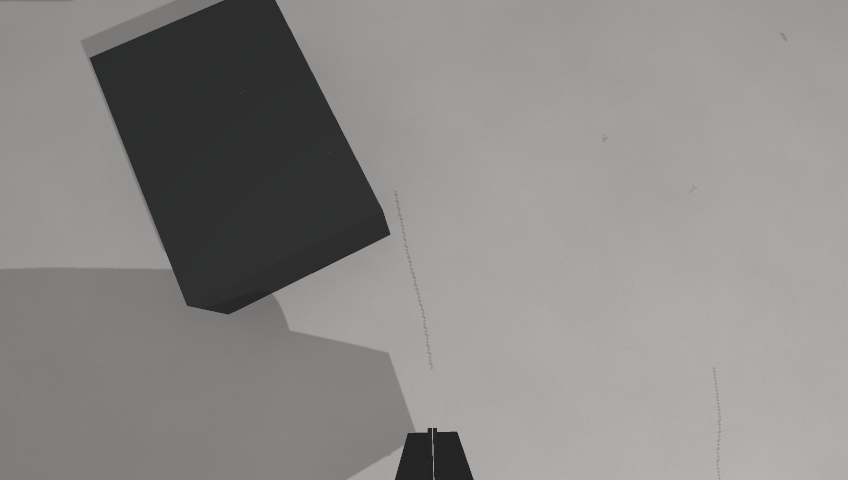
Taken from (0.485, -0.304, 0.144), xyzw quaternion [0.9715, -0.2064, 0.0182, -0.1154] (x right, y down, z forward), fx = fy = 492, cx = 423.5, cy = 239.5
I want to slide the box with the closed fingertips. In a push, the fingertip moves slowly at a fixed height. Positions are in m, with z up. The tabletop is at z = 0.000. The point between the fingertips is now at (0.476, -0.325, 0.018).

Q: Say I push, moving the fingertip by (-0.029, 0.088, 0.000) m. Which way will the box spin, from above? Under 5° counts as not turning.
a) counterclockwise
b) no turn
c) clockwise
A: c
